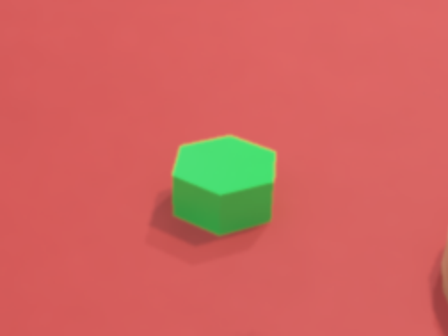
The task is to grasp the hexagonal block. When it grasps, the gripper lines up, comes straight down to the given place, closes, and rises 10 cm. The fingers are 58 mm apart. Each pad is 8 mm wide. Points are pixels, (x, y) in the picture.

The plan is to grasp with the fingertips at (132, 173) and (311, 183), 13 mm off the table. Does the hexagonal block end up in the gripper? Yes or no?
Yes
